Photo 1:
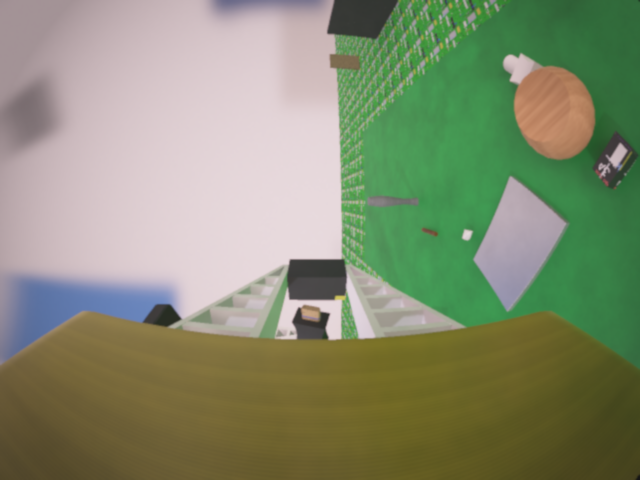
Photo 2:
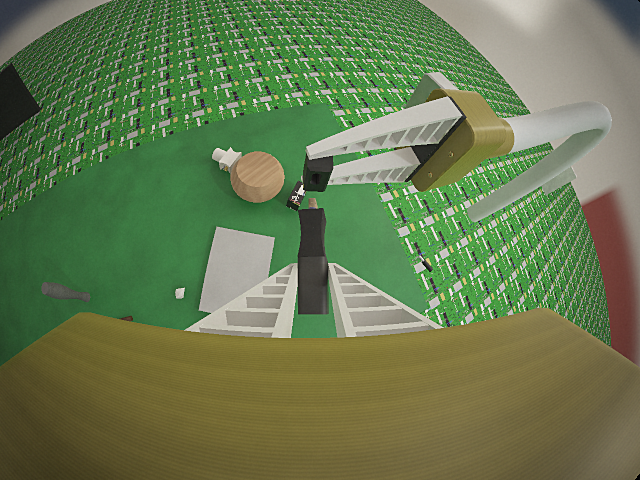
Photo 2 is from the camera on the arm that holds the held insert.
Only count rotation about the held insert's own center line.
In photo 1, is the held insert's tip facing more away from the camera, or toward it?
toward
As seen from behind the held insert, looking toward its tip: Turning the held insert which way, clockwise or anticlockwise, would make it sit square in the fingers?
clockwise
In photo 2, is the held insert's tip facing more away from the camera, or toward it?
away
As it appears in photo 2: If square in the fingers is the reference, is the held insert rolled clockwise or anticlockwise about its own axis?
anticlockwise
